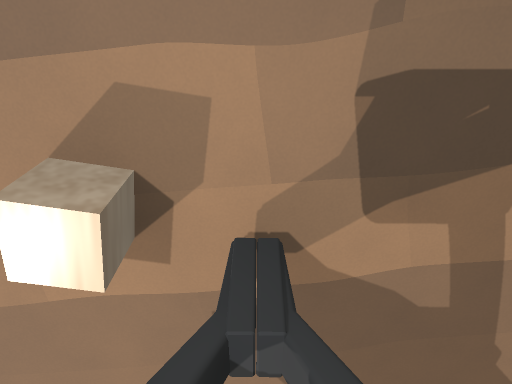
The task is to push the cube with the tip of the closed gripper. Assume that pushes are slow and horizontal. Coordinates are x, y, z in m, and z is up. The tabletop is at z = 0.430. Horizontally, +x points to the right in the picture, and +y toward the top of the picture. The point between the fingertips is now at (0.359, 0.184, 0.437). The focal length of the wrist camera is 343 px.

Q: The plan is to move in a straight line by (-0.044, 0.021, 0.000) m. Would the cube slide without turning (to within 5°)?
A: No
